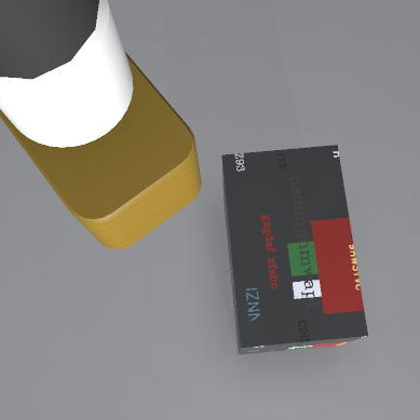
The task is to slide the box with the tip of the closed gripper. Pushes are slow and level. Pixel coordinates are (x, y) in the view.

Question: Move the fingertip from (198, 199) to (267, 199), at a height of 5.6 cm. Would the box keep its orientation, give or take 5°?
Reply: No.
